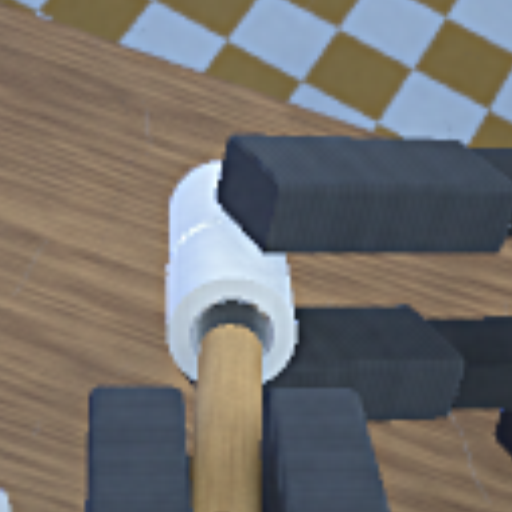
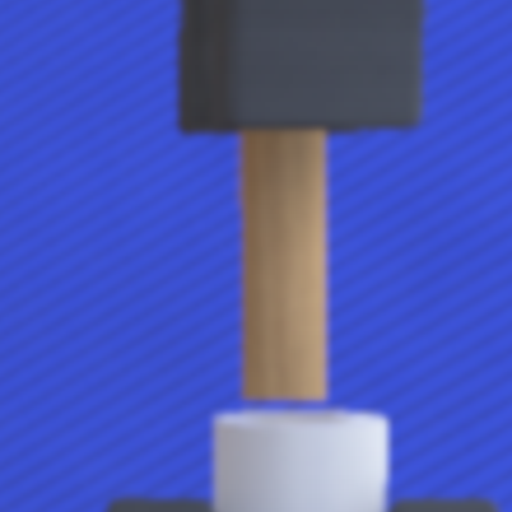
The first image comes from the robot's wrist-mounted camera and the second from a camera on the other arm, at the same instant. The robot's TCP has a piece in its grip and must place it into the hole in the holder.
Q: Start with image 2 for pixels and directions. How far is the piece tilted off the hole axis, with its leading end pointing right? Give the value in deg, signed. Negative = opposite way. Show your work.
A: Leading end at [284, 398]
20 mm back along its center line: [283, 187]
If it were straight, that would be at [285, 186]
The difference has a component of 2.6 px left
At about 10.69 px/mm, that's 2.6 / 10.69 = 0.2 mm
Its back end leans asin(0.2 / 20) = 1° that way, so its leading end points right
Answer: 1
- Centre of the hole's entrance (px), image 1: [231, 335]
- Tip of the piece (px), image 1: [230, 352]
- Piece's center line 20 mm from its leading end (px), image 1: [227, 435]
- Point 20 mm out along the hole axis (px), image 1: [236, 415]
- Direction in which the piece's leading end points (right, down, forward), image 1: [0.11, -0.47, 0.87]
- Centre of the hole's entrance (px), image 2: [299, 419]
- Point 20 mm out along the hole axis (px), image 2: [301, 207]
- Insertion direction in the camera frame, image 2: [0.00, 1.00, 0.09]
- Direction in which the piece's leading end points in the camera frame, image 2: [0.01, 1.00, 0.05]
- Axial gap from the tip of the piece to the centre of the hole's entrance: 1.9 mm
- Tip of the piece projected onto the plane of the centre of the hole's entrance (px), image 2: [284, 419]
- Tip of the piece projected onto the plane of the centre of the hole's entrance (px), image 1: [230, 345]
